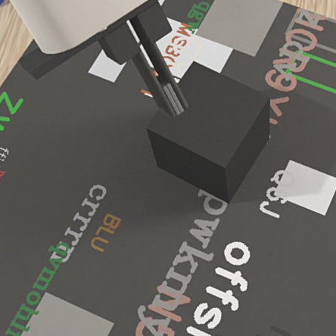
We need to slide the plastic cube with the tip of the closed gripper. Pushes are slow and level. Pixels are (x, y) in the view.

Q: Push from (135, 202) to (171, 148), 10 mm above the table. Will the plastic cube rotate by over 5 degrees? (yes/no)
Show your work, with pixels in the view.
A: In the view, it goes mostly up.
The center of mass is at (211, 133). Projected to the push's height, it's at (213, 146).
The push's line passes left of the center of mass.
Pushing up, left of the center of mass, turns it clockwise.
Answer: yes
